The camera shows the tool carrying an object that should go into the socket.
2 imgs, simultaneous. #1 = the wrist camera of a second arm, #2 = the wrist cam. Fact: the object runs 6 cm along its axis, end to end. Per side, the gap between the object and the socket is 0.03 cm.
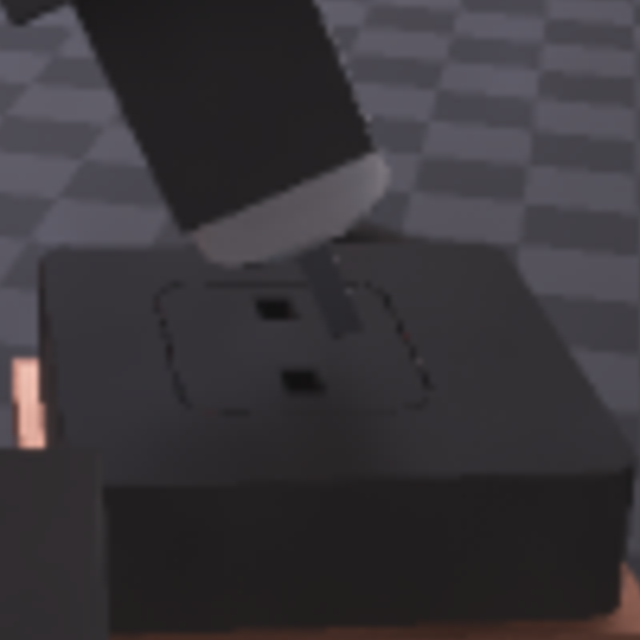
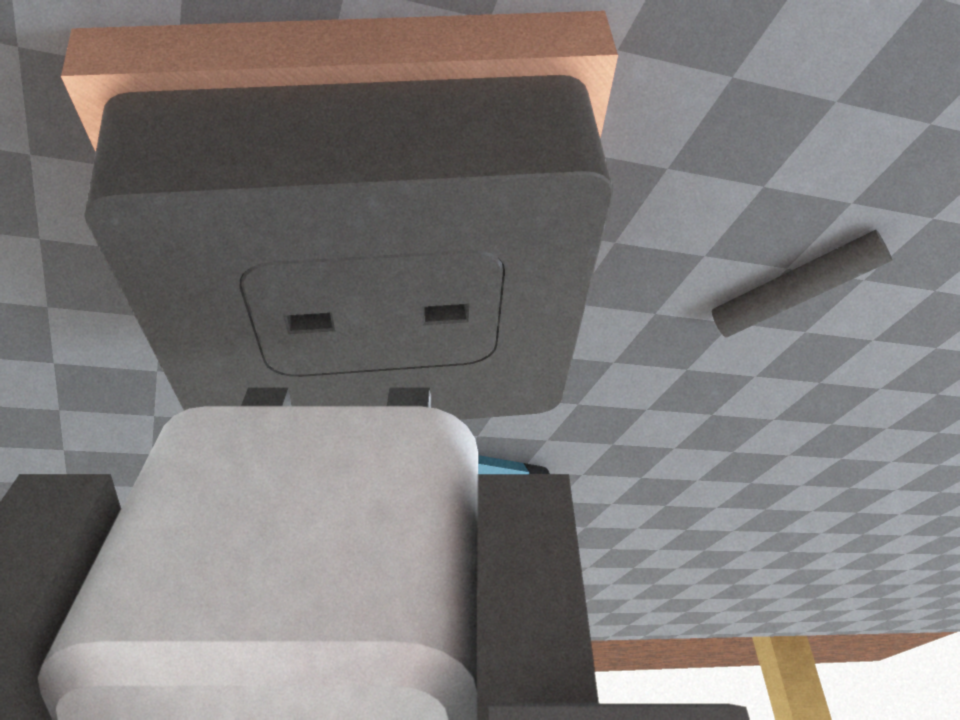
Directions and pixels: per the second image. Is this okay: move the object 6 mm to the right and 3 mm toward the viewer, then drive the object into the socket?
Not yet. Swing the object's back end 8 deg to the right and 25 deg away from the viewer, pivoting on its tip. Then make that move, and guide it straight in.
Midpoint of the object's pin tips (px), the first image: (325, 278)
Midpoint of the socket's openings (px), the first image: (288, 343)
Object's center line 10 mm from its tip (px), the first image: (297, 215)
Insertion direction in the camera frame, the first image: [-0.04, 0.94, 0.34]
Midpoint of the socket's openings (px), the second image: (378, 319)
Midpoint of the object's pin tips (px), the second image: (340, 395)
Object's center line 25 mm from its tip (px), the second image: (315, 504)
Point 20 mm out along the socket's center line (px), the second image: (384, 428)
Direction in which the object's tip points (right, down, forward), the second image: [0.00, -0.54, 0.84]
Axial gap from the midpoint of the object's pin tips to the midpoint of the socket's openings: 12 mm
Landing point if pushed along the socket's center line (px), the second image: (338, 332)
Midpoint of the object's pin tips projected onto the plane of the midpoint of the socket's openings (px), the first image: (319, 364)
